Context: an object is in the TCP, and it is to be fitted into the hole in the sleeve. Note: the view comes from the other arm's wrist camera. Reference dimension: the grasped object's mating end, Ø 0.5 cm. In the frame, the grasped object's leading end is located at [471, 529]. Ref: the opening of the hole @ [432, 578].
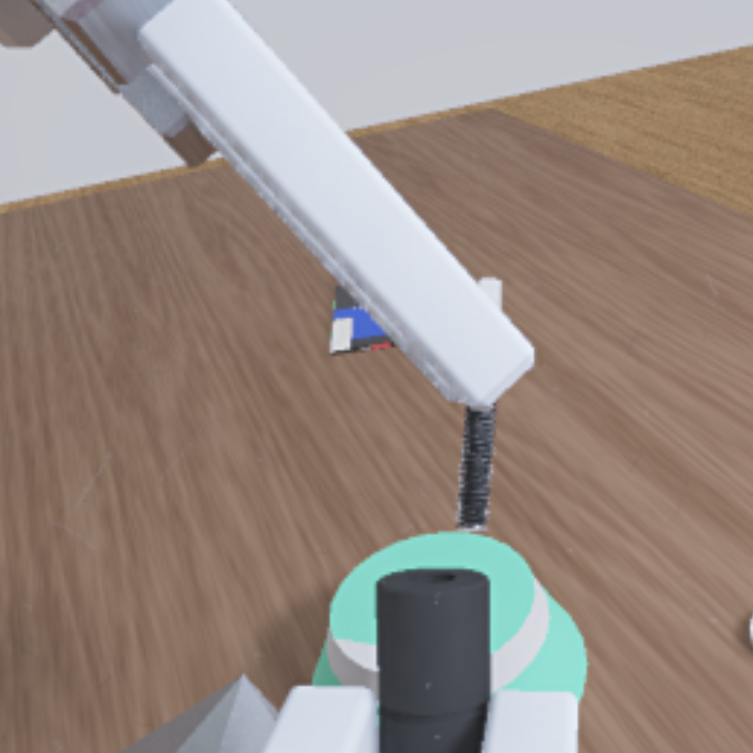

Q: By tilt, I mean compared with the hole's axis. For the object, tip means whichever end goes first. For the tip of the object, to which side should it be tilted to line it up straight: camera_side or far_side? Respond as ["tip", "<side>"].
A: ["tip", "far_side"]

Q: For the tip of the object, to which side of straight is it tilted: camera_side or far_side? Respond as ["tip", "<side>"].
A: ["tip", "camera_side"]

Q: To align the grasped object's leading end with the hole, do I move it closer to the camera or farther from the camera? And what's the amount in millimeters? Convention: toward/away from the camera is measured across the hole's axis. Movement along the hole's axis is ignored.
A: closer, 15 mm

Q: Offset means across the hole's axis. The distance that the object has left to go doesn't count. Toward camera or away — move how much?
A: 15 mm toward the camera.

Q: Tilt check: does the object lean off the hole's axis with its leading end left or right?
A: left

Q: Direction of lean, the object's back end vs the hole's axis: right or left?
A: right
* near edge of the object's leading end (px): [472, 528]
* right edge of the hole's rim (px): [456, 577]
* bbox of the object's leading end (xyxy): [454, 527, 488, 531]
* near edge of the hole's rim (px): [432, 583]
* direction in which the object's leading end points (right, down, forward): [-0.06, 0.99, -0.16]
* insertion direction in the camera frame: [0.01, 0.99, 0.11]
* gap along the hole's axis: 4 mm
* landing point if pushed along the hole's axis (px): [471, 554]
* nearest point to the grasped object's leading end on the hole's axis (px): [432, 550]
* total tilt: 16 degrees
